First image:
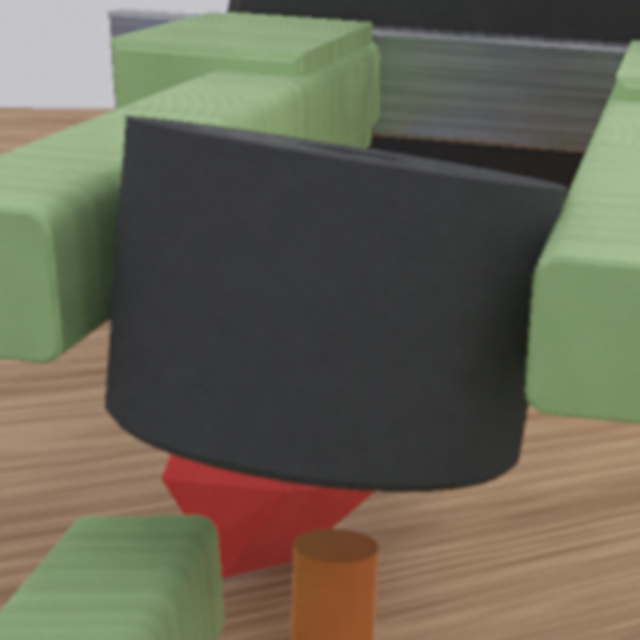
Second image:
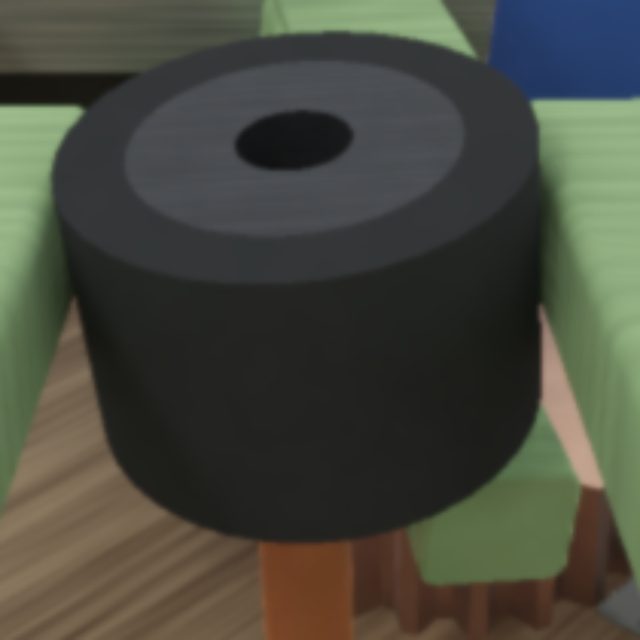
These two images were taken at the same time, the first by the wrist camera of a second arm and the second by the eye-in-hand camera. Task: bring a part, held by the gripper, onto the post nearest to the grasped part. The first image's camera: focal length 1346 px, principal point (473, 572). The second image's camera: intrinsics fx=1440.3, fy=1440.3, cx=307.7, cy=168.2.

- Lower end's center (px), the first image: (315, 434)
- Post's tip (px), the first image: (336, 545)
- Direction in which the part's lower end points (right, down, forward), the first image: [-0.16, 0.94, 0.31]
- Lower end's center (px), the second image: (321, 389)
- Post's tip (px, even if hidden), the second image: (303, 511)
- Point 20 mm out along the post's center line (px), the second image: (292, 276)
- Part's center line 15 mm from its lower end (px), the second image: (302, 218)
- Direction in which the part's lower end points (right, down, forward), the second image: [0.09, 0.85, 0.52]
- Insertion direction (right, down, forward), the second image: [0.04, 0.91, 0.41]
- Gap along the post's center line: 9.8 mm
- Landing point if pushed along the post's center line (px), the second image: (325, 499)
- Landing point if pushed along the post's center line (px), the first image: (311, 549)
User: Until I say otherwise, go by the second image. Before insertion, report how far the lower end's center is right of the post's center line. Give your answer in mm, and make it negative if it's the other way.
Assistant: 1.7
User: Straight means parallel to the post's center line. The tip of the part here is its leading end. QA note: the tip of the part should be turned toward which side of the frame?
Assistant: Left
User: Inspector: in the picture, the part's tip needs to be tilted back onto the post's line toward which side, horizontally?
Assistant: Left
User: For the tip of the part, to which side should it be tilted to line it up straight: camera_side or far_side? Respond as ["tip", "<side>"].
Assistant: ["tip", "camera_side"]
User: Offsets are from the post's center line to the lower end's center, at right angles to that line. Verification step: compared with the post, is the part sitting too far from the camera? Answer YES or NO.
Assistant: YES
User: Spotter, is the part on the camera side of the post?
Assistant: No
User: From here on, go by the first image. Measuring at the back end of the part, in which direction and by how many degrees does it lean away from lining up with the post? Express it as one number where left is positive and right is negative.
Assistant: -5°
